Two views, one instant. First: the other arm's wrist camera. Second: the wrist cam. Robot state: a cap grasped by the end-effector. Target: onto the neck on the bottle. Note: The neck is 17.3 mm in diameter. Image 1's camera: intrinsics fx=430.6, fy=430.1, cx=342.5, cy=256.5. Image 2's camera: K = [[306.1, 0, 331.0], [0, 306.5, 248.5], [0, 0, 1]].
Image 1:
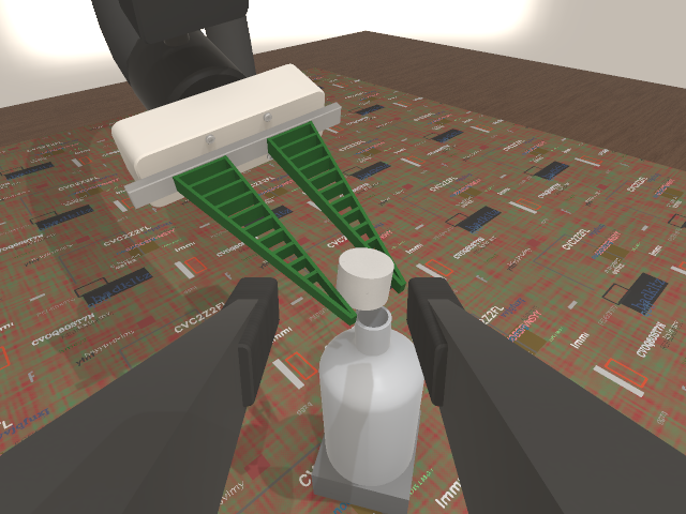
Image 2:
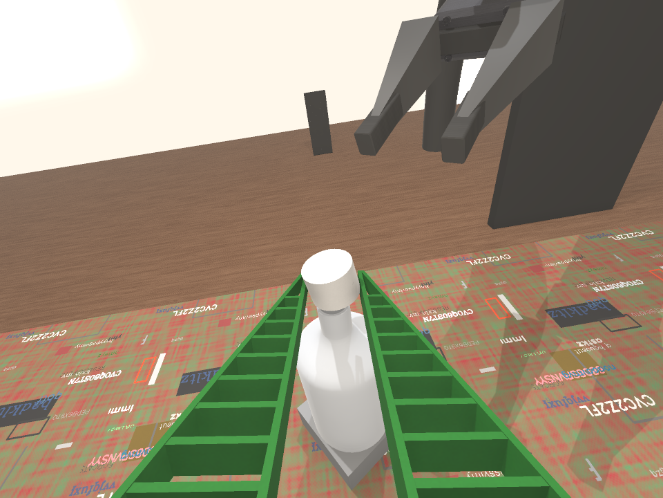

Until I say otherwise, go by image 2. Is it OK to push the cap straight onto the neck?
No. Swing the cap's upper end 8° to the right, pivoting on its leading end. Move the cap 2.6 mm to the left and 5.0 mm further from the camera. Then guide it straight on.
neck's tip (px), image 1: [373, 316]
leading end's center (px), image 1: [361, 293]
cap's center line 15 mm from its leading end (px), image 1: [365, 266]
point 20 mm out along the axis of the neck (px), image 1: [374, 284]
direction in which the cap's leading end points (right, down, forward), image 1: [-0.10, 0.84, 0.54]
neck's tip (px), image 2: [332, 303]
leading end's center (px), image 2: [336, 292]
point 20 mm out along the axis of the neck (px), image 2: [327, 274]
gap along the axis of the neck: 12.5 mm
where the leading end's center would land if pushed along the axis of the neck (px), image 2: [339, 310]
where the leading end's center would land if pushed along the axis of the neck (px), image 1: [361, 313]
